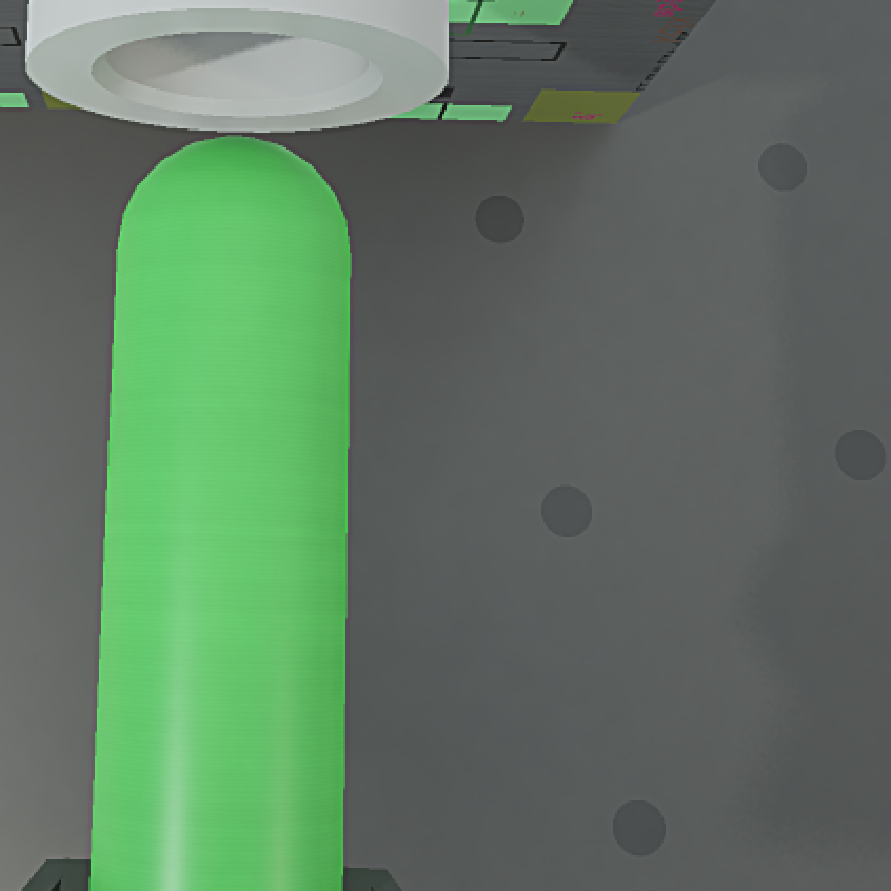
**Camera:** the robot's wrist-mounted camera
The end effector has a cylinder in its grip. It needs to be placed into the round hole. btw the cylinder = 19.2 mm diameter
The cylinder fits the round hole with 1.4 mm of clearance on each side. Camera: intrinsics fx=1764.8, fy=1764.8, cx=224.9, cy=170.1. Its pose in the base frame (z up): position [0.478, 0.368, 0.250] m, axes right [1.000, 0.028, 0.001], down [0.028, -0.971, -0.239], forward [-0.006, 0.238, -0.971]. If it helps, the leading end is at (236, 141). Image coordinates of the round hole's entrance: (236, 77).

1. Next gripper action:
Shift the cylinder 1 mm towards the camera. Then guide it straight in.
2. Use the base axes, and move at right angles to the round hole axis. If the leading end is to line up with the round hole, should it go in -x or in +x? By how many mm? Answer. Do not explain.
0 mm
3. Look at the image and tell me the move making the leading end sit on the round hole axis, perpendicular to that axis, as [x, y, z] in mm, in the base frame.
[-0.2, 0.0, 1.2]
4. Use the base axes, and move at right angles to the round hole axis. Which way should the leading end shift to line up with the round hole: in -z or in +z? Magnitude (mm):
1 mm +z
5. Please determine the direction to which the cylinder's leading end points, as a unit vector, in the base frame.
[0.00, 1.00, 0.01]
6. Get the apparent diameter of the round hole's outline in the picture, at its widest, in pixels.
262
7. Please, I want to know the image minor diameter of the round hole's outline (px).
76
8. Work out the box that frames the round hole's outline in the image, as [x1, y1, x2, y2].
[106, 36, 367, 112]
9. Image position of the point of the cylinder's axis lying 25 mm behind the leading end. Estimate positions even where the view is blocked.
(228, 443)
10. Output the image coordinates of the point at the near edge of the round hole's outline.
(237, 36)
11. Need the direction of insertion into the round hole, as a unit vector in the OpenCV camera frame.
[0.03, -0.97, 0.24]
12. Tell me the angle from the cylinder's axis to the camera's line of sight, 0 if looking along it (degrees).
76
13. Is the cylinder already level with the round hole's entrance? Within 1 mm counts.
No
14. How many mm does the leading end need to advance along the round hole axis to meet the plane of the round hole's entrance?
5 mm
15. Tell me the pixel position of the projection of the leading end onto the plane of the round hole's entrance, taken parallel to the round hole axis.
(238, 81)
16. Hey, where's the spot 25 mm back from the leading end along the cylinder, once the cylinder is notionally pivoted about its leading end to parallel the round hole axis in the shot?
(228, 443)
